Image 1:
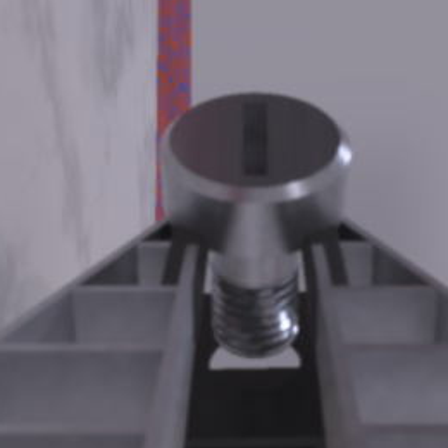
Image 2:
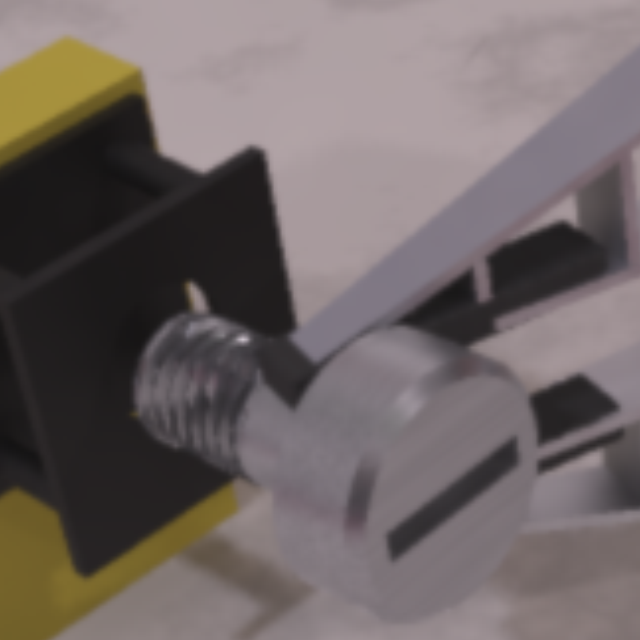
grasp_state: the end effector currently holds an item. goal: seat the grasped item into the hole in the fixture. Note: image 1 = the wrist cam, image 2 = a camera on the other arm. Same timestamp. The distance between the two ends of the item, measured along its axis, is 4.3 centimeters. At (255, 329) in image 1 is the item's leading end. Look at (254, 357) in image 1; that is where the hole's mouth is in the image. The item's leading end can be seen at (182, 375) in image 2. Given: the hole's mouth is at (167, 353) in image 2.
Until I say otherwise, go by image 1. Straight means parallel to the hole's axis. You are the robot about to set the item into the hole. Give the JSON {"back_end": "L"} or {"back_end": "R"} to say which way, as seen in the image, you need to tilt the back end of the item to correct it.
{"back_end": "L"}
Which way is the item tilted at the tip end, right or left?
Left
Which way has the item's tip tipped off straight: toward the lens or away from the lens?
Away from the lens, by 2°.
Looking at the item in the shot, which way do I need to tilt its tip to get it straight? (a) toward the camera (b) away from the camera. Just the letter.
a
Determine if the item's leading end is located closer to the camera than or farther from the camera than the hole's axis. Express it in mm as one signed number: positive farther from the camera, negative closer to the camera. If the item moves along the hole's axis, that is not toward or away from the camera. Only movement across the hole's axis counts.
+2.1
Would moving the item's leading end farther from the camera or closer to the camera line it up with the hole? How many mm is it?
2.1 mm closer
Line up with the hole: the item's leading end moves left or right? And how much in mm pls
0.3 mm left
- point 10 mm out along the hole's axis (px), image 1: (252, 317)
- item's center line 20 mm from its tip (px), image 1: (255, 247)
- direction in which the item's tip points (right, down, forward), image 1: [0.00, 0.78, 0.63]
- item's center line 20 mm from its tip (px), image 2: (304, 430)
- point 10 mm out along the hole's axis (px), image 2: (224, 383)
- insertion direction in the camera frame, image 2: [-0.73, -0.45, 0.51]
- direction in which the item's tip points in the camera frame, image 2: [-0.75, -0.41, 0.51]
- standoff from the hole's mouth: 5.0 mm
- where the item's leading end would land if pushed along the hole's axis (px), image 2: (154, 360)
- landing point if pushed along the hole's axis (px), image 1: (255, 349)
